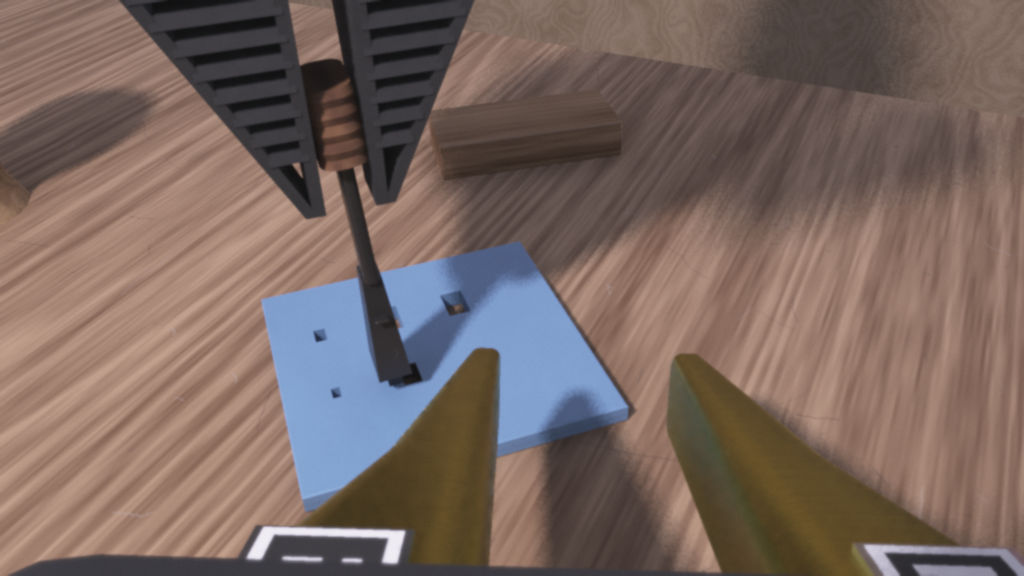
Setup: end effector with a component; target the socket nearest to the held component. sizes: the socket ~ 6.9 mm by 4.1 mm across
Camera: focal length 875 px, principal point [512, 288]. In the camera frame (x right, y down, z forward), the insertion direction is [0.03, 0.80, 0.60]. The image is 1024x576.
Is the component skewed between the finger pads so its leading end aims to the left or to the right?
right
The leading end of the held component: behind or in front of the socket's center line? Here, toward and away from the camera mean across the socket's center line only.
in front
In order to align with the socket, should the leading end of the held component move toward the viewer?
no
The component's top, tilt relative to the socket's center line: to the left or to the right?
left
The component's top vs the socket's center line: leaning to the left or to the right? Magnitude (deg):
left, 3.6 degrees
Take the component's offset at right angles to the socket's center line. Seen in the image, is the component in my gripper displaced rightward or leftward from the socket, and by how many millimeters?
Leftward, 4.0 mm
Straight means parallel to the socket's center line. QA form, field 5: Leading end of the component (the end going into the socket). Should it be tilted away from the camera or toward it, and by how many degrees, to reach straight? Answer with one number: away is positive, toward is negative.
1.8°
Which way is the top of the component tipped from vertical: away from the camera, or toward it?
away
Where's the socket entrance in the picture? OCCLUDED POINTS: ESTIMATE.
[410, 373]
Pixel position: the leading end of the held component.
[393, 377]
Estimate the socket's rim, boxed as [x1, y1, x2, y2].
[398, 362, 422, 385]
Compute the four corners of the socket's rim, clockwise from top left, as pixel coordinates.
[398, 366], [415, 362], [422, 380], [405, 385]
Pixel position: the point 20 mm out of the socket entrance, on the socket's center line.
[401, 308]
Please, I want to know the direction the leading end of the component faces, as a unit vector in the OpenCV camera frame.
[0.10, 0.81, 0.58]
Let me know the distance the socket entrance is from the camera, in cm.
21.4 cm
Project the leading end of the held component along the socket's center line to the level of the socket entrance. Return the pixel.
[394, 382]
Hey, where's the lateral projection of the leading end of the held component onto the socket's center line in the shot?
[409, 368]
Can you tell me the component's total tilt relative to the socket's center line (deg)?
4.0 degrees
